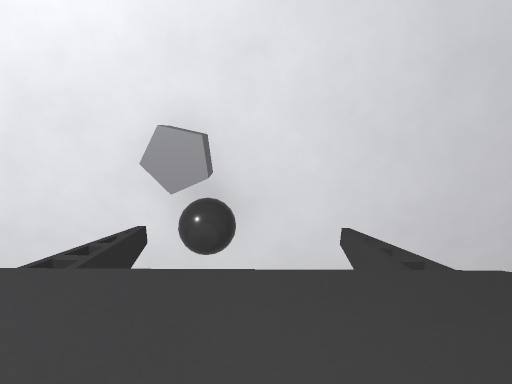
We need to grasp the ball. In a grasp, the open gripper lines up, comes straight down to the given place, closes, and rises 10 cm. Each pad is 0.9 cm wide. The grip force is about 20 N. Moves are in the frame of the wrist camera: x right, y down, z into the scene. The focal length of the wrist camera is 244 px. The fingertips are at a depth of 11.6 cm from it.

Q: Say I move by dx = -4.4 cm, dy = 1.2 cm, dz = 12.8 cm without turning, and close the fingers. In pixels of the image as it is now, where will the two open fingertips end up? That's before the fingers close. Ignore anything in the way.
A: (159, 224) and (252, 225)

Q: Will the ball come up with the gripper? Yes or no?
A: Yes

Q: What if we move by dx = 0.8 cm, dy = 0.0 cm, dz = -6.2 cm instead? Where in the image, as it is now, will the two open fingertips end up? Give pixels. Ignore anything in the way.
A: (55, 284) and (470, 285)

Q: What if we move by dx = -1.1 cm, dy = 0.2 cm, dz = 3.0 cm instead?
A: (150, 228) and (304, 229)

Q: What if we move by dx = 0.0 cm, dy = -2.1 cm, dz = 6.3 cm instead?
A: (185, 190) and (311, 191)

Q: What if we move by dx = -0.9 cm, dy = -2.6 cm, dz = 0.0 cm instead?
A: (126, 178) and (321, 181)

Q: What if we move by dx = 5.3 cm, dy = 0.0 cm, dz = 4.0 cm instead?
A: (258, 223) and (401, 224)

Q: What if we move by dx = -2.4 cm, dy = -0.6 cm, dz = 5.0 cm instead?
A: (144, 213) and (279, 214)

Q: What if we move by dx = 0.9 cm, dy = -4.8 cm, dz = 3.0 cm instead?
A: (184, 144) and (338, 147)
